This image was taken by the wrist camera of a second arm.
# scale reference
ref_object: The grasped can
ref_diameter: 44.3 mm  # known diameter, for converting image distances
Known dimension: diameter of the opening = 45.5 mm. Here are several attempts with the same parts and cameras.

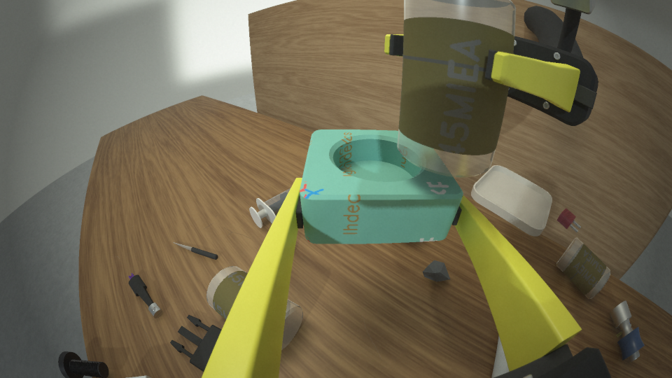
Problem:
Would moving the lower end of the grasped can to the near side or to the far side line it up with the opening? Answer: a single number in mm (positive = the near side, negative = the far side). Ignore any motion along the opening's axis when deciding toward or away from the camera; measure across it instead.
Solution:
-6
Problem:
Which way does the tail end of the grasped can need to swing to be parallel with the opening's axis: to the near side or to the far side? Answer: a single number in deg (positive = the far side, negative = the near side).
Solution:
-2

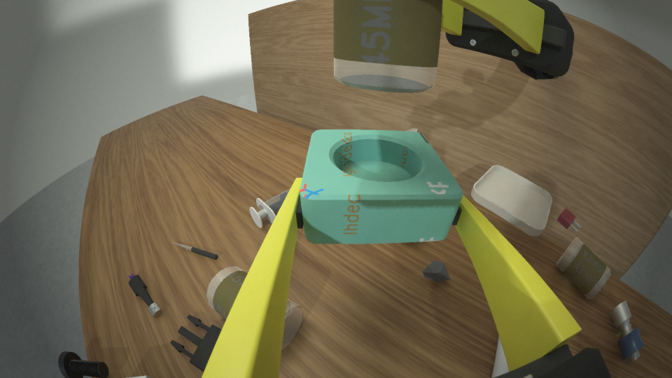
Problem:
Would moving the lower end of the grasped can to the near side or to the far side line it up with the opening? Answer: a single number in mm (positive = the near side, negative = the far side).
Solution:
0
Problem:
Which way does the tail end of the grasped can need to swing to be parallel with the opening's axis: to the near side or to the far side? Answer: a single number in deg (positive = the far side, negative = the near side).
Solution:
0

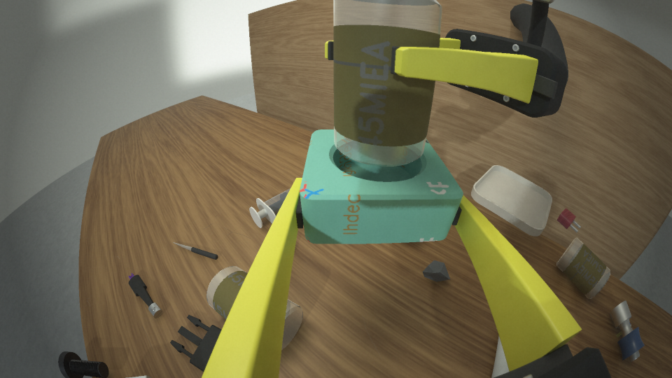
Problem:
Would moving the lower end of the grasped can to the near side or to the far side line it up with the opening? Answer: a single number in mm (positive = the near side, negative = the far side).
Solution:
0
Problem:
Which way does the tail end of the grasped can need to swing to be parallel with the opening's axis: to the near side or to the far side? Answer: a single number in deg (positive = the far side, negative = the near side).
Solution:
0

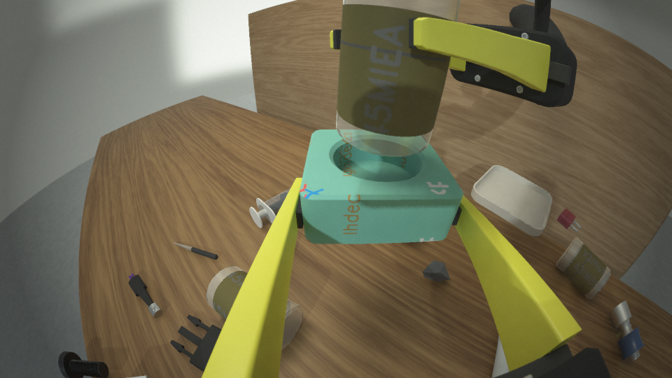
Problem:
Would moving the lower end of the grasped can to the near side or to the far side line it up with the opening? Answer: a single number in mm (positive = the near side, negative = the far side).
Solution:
-2
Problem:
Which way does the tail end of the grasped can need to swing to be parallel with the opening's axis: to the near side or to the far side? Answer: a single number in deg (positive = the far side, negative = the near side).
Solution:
4

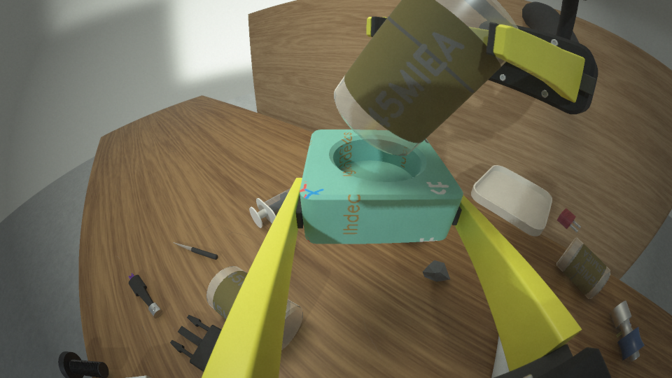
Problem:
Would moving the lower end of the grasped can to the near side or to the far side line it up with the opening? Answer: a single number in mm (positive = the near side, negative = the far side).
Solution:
-3
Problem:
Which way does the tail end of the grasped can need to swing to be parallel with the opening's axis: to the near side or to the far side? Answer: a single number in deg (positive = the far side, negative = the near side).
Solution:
10

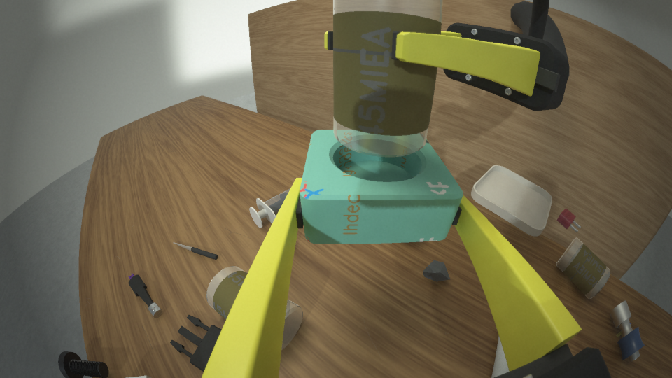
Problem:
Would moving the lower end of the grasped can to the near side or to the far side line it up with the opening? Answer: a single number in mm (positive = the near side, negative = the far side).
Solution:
-1
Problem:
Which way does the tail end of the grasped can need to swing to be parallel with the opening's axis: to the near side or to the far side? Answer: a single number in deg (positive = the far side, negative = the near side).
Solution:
0
